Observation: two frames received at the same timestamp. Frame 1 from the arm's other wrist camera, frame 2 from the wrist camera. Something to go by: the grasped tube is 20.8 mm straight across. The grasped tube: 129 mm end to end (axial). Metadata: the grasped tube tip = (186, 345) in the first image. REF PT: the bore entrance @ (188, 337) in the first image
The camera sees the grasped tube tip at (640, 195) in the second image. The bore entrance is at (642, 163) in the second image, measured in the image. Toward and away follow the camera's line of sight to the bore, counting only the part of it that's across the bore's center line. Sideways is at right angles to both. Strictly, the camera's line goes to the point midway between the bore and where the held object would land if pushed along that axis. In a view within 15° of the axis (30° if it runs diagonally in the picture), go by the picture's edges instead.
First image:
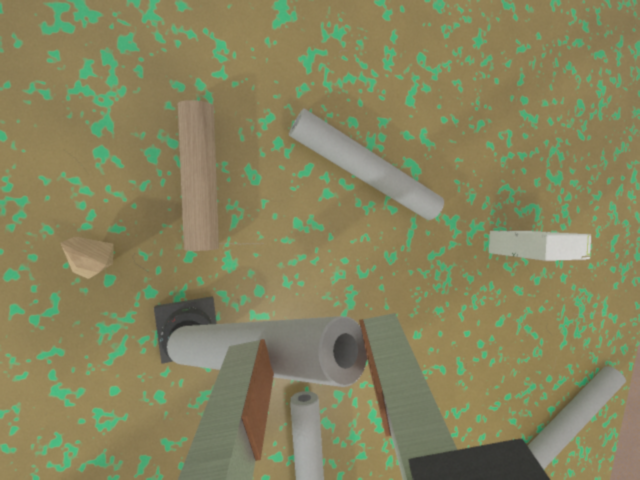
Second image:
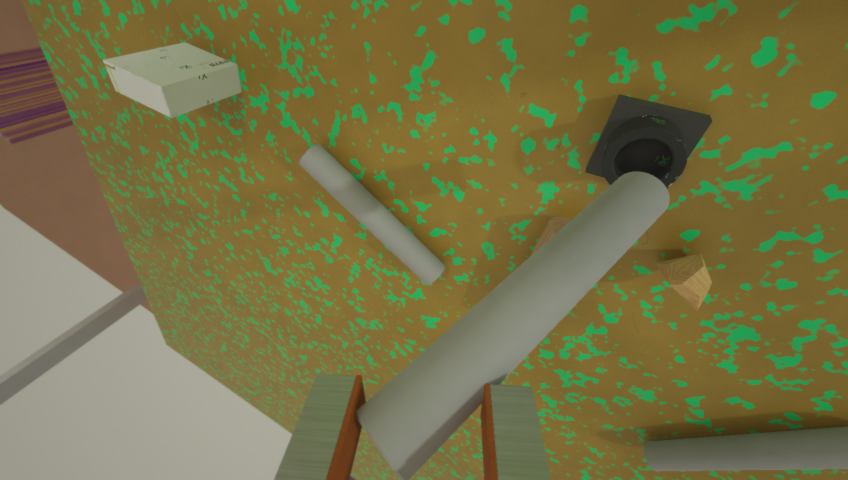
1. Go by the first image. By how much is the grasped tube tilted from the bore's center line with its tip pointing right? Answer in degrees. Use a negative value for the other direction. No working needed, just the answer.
-21

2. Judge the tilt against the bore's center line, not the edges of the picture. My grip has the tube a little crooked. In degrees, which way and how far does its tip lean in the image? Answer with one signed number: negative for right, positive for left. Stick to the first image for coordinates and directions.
21°

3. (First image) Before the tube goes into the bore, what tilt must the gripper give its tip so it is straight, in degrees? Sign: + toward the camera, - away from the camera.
+16°

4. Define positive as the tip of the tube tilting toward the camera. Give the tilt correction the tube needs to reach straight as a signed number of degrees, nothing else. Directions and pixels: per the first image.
16

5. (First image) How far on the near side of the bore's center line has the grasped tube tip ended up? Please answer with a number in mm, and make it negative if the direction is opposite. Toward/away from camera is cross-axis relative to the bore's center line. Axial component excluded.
+3.1

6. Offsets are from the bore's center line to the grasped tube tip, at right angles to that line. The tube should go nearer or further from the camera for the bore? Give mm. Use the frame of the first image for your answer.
Further, 3.1 mm.
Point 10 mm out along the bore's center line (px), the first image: (188, 343)
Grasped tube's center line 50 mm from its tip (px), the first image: (227, 346)
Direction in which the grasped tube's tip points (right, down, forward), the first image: [-0.64, 0.20, 0.74]
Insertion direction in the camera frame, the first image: [-0.33, -0.07, 0.94]
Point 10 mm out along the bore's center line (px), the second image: (642, 173)
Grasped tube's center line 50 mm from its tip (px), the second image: (564, 268)
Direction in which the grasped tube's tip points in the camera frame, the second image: [0.75, -0.54, 0.38]
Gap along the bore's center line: 22.0 mm
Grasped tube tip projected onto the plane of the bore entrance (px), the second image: (639, 170)
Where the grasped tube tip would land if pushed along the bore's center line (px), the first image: (186, 333)

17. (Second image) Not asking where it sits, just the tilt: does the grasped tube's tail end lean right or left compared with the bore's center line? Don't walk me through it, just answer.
Left

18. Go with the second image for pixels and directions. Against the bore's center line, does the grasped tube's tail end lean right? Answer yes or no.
No
